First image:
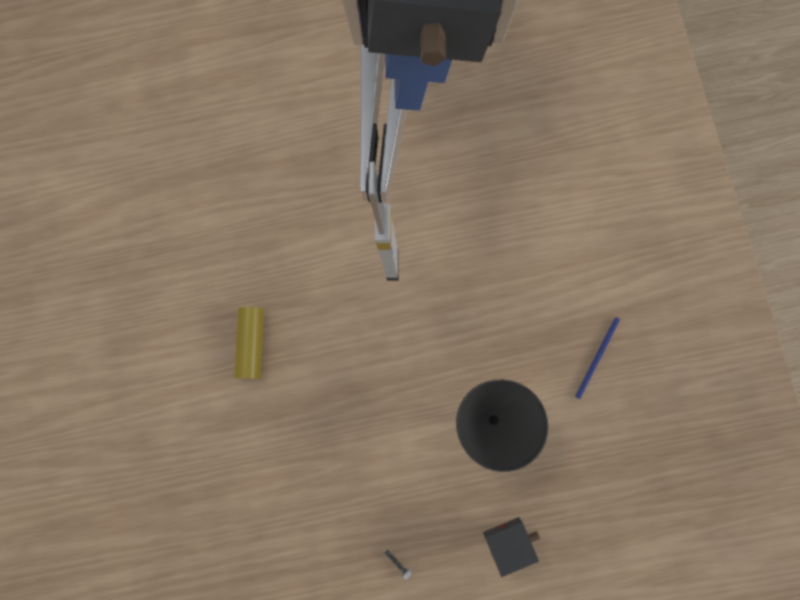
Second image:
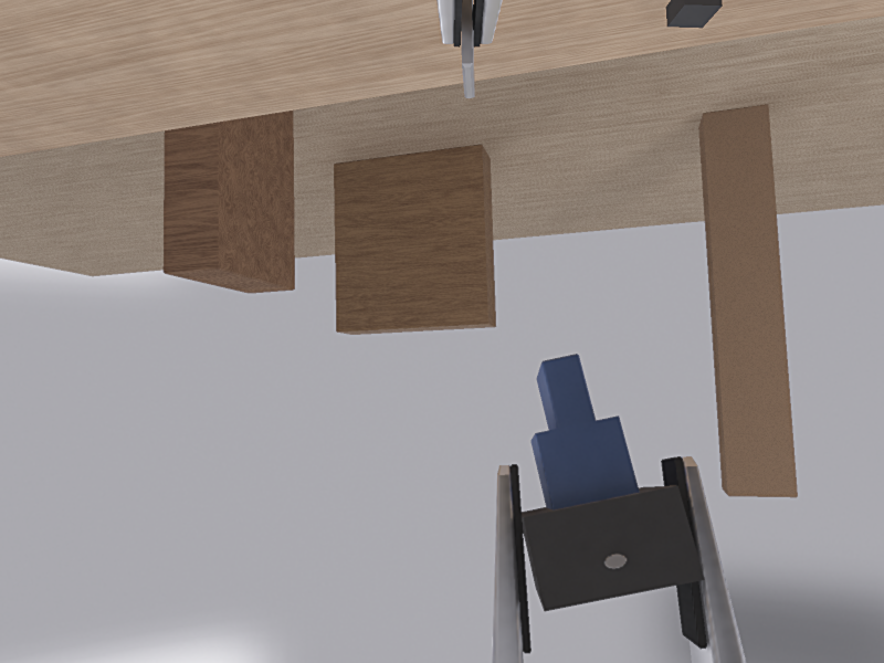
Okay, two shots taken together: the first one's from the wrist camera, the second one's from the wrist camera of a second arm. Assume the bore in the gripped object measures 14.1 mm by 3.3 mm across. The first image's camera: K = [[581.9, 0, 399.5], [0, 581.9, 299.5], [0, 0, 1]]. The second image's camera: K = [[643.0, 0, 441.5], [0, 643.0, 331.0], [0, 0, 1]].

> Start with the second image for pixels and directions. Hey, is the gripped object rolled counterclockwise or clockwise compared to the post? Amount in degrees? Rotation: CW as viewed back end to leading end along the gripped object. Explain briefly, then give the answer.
Across its leading end, its midline runs from [538, 369] to [573, 362]
Matched to the post, that would run from [538, 369] to [573, 362]
So it's rolled about 0°
Answer: 0°

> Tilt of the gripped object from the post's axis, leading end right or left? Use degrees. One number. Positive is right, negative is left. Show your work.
Leading end at [555, 366]
30 mm back along its center line: [595, 525]
If it were straight, that would be at [562, 527]
The difference has a component of 32.6 px right
At about 5.55 px/mm, that's 32.6 / 5.55 = 5.9 mm
Its back end leans asin(5.9 / 30) = 11° that way, so its leading end points left
Answer: -11

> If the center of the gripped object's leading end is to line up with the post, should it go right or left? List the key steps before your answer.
Leading end at [555, 366], post at [468, 83]
Gap along the axis ≈ 59.9 mm
Pushed straight on, it lands at [544, 79]
Its miss has a component of 76.3 px right
Scale that way ≈ 4.82 px/mm
Offset = 76.3 / 4.82 = 15.8 mm
Answer: Left

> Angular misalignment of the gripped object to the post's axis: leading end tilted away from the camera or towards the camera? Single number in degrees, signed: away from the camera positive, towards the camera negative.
5
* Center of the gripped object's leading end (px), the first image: [407, 82]
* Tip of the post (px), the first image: [371, 177]
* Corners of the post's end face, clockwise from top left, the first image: [369, 162], [372, 162], [372, 192], [369, 192]
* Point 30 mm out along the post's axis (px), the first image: [361, 138]
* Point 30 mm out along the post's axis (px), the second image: [471, 220]
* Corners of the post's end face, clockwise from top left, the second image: [464, 67], [470, 67], [472, 98], [467, 98]
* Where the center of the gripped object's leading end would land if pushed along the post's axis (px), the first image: [413, 175]

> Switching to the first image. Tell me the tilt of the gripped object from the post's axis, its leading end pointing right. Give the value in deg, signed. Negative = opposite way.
-12

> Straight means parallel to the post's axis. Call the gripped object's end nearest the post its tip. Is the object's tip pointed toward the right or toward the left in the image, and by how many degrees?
Toward the left, 12°

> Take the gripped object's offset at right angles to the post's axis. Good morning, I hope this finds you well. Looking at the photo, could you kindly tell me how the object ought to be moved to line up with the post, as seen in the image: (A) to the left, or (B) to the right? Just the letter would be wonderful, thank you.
A
